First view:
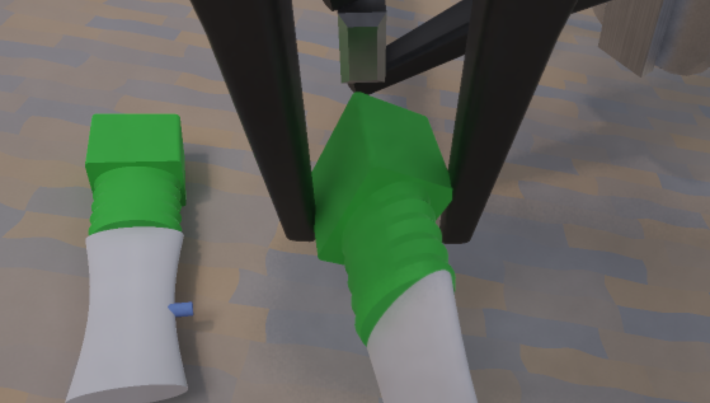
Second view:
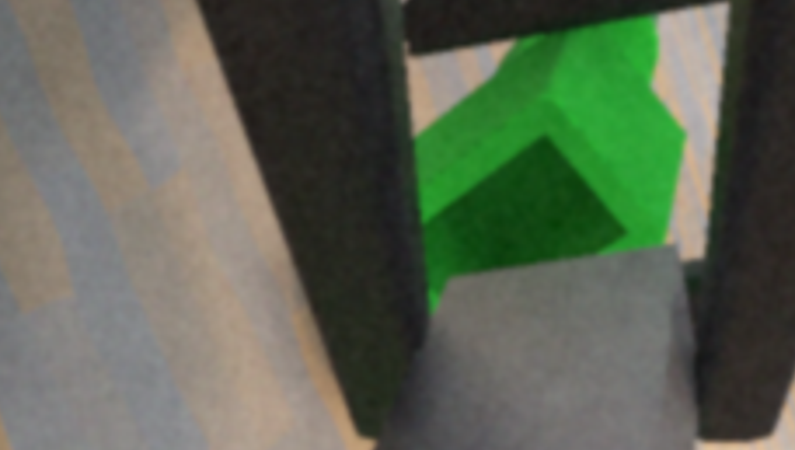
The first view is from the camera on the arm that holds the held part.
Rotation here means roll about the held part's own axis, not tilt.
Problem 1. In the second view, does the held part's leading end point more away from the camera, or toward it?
toward
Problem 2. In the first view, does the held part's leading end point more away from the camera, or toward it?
away
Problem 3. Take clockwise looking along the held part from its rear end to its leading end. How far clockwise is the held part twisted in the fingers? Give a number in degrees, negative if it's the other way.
27
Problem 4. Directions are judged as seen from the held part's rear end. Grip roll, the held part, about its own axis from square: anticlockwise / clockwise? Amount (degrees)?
27° clockwise
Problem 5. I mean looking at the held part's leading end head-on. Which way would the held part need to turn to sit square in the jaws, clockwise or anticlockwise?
clockwise
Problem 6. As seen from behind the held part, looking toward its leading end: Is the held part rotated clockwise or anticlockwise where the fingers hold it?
clockwise
